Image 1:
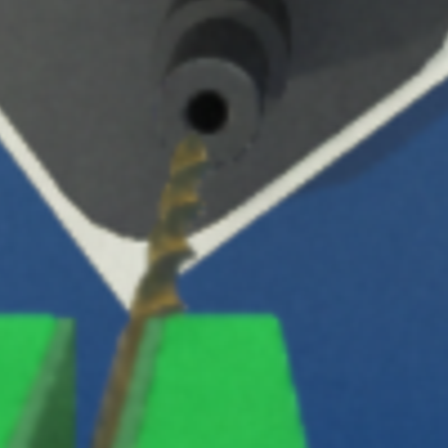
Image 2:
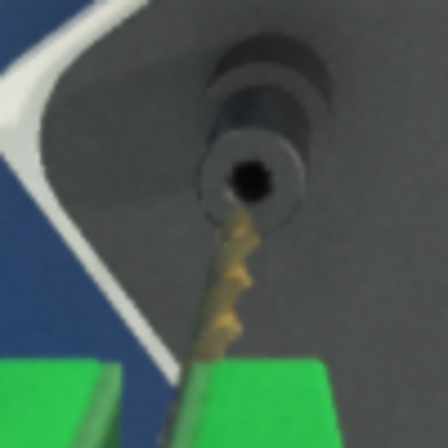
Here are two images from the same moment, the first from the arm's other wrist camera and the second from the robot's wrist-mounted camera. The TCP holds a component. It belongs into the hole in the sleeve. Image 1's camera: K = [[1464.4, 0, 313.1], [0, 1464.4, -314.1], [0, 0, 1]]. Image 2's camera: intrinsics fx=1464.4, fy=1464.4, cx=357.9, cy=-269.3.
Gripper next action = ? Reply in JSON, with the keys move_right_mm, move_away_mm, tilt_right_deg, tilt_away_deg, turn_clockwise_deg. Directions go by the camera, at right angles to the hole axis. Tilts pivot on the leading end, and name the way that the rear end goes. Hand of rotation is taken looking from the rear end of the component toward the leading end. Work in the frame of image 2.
{"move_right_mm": -0.1, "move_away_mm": 0.0, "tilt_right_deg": 0, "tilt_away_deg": 0, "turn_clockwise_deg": 0}
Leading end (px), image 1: (195, 153)
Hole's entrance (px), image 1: (207, 114)
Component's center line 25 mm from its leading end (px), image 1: (163, 286)
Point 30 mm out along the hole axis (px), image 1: (173, 251)
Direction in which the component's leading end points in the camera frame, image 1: [0.00, 0.00, 1.00]
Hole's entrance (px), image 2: (250, 183)
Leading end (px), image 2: (242, 225)
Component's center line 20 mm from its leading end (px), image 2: (217, 329)
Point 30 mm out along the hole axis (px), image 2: (215, 328)
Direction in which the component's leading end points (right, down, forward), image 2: [0.00, 0.00, 1.00]
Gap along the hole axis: 10.3 mm
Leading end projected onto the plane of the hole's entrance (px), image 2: (251, 184)
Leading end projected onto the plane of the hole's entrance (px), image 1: (205, 114)
